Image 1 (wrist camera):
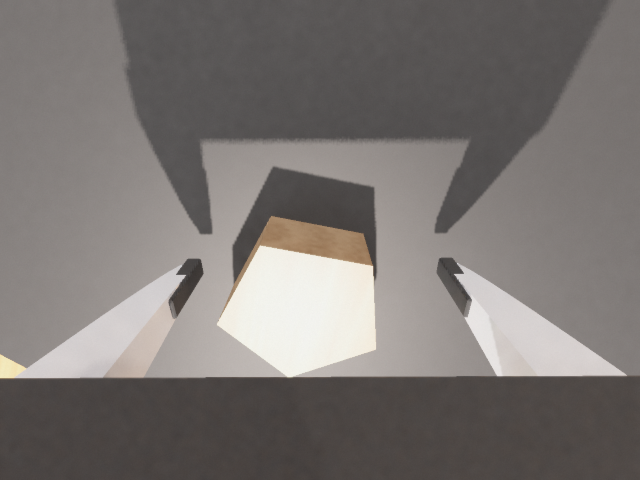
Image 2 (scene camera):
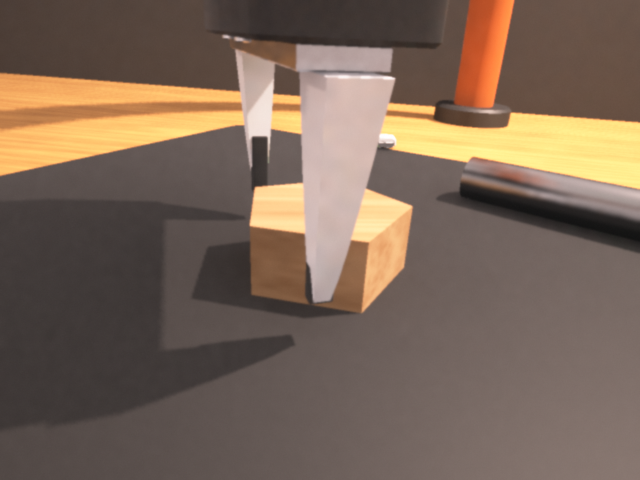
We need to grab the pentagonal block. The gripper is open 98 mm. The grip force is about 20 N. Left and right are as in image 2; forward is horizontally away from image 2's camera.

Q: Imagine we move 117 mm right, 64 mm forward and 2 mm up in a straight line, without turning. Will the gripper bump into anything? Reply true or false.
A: false
